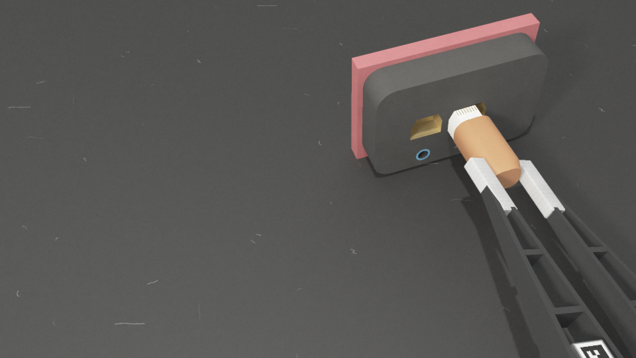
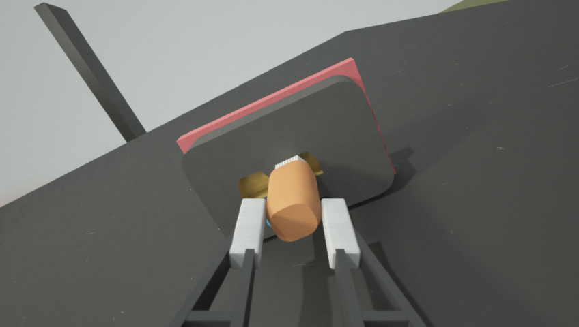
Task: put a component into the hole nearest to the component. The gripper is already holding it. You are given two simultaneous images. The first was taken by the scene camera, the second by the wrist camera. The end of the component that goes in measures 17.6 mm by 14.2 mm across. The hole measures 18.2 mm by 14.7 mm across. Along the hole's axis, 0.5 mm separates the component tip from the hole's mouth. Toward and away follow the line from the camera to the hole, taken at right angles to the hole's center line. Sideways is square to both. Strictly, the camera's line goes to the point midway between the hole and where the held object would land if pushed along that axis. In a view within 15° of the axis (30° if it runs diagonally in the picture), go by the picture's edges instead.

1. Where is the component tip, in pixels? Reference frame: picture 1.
(463, 117)
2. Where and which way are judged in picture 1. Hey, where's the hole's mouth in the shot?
(470, 114)
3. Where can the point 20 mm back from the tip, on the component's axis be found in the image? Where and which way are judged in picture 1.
(480, 142)
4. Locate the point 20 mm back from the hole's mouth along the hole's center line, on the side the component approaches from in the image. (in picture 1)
(487, 139)
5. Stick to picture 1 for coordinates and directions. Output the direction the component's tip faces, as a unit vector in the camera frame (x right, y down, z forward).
[-0.32, -0.72, 0.61]
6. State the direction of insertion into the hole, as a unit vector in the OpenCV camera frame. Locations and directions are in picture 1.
[-0.32, -0.72, 0.61]
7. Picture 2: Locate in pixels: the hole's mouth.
(301, 167)
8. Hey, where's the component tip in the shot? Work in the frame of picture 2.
(292, 171)
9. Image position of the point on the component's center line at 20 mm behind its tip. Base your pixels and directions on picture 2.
(293, 189)
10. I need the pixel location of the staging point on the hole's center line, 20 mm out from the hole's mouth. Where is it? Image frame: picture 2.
(302, 185)
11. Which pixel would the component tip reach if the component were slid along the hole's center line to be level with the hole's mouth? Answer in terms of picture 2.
(292, 171)
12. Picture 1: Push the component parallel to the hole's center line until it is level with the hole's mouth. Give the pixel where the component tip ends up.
(462, 116)
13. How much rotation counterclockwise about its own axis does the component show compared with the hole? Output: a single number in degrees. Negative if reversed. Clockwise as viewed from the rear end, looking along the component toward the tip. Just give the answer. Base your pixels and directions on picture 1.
2
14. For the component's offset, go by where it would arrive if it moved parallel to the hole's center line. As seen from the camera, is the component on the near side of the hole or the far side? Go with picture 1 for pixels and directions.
near
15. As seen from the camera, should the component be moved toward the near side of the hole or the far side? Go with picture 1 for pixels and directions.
far
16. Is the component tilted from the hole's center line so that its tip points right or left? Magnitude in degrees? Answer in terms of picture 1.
0°
